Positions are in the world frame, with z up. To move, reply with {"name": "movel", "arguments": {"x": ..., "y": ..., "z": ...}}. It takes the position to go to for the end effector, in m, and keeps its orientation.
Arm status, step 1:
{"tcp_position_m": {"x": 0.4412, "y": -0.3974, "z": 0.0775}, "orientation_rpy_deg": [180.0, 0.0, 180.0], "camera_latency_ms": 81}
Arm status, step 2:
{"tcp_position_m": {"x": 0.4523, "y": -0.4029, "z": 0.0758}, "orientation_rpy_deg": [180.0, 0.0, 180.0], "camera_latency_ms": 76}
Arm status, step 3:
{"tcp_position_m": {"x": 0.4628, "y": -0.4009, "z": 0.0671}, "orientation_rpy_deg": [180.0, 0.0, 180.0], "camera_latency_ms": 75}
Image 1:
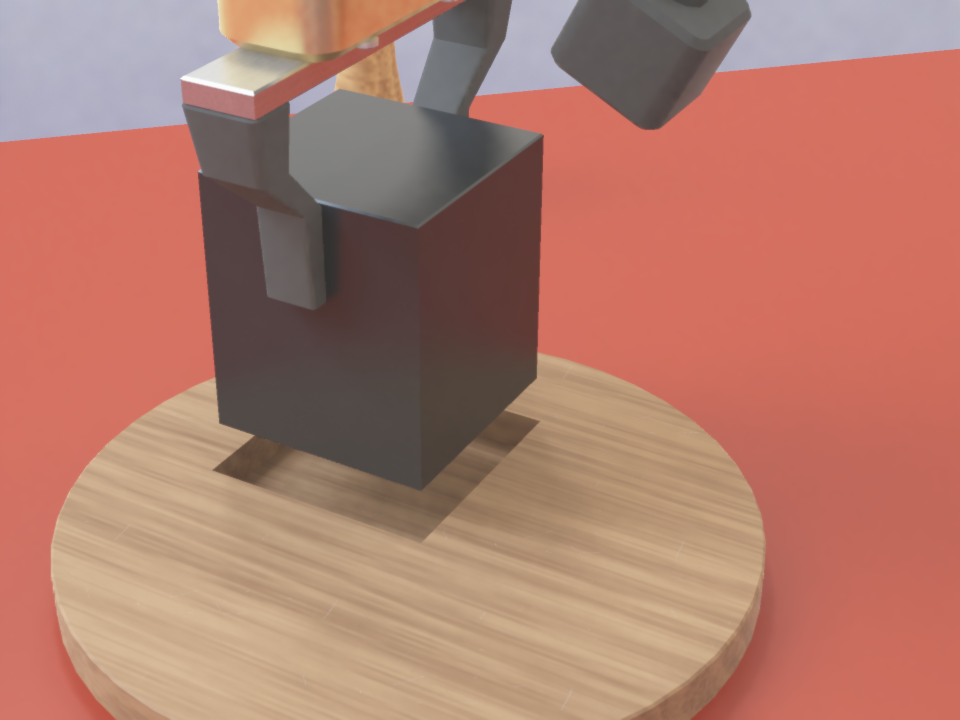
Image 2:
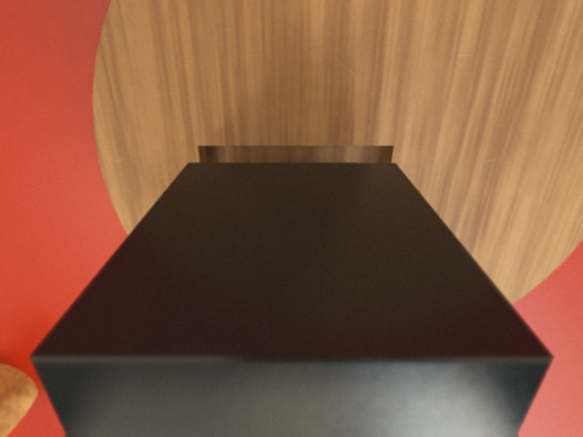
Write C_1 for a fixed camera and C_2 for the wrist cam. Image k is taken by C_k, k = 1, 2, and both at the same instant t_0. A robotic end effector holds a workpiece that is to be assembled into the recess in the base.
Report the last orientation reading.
[180.0, 0.0, 180.0]

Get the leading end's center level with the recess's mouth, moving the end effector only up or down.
{"name": "movel", "arguments": {"x": 0.4628, "y": -0.4009, "z": 0.0550}}

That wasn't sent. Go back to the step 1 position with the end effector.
{"name": "movel", "arguments": {"x": 0.4412, "y": -0.3974, "z": 0.0775}}

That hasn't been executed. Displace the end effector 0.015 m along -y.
{"name": "movel", "arguments": {"x": 0.4628, "y": -0.4159, "z": 0.0671}}
